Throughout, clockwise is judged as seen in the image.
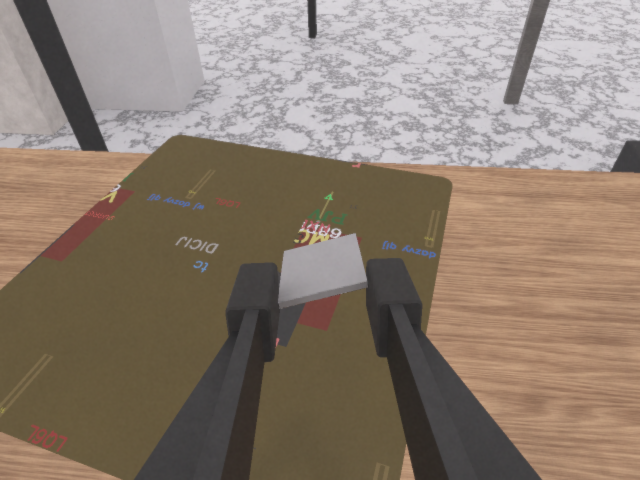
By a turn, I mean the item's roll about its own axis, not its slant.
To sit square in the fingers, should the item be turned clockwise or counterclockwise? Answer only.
clockwise
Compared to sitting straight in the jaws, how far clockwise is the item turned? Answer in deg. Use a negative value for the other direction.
-13.2
